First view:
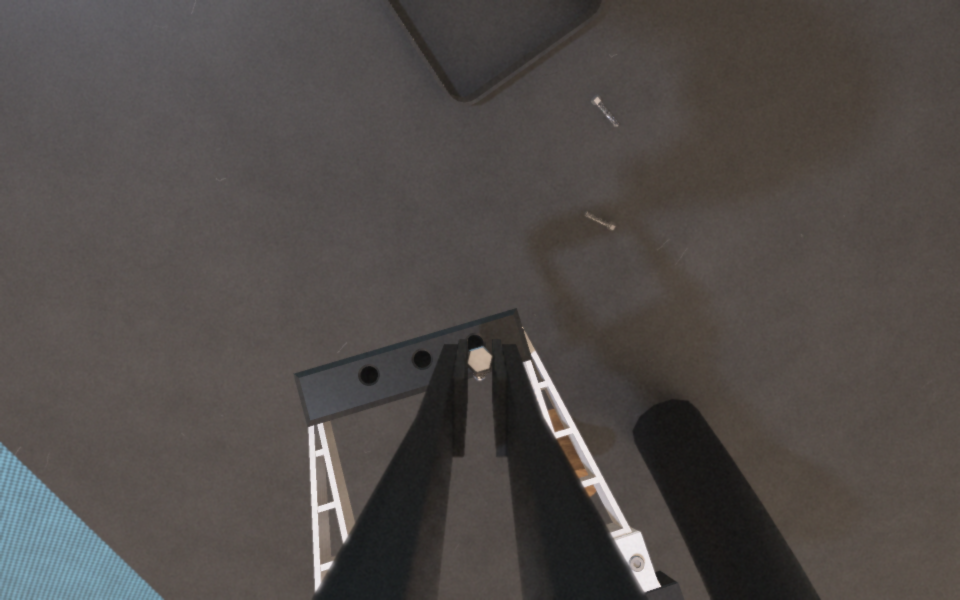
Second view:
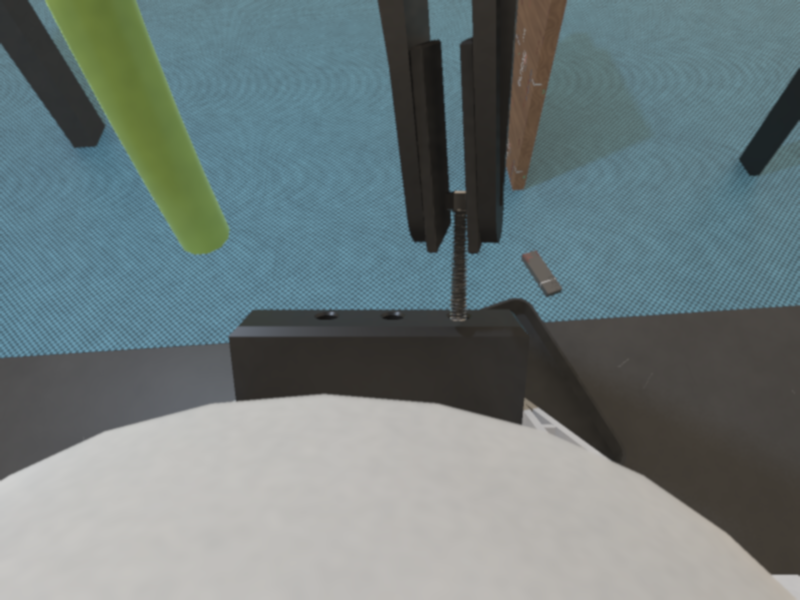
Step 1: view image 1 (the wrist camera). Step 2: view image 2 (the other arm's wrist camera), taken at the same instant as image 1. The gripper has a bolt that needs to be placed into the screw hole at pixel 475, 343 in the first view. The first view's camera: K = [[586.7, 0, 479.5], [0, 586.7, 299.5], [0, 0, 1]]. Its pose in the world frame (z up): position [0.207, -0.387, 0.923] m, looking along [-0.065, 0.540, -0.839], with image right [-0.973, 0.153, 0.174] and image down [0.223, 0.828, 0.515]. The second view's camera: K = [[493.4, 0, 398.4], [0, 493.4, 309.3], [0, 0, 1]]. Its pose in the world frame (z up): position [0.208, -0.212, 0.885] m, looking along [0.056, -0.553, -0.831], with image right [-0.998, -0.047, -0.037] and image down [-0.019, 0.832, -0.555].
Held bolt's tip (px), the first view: (479, 374)
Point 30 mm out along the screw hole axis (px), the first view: (479, 339)
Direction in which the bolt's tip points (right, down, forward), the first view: [0.00, 0.25, 0.97]
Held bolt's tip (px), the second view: (458, 319)
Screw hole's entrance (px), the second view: (458, 315)
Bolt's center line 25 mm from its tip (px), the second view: (460, 210)
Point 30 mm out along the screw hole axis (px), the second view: (463, 193)
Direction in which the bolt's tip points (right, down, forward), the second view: [0.00, 0.99, 0.17]
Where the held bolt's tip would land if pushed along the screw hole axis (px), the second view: (457, 328)
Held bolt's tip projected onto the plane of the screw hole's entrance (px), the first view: (479, 374)
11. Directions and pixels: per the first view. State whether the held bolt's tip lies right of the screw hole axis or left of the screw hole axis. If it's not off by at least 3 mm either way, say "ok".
ok
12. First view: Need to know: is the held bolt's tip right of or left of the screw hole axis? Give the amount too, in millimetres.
Right, 1.4 mm
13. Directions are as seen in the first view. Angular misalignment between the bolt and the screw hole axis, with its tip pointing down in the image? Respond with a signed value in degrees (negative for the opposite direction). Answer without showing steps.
8
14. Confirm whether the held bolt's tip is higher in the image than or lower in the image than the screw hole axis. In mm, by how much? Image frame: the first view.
Lower, 9.2 mm
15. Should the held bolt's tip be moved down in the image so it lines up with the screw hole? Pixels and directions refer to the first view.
No
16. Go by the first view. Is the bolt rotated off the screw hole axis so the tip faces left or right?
Right
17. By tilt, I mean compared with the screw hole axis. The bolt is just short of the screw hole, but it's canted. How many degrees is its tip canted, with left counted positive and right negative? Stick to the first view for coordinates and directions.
-2°
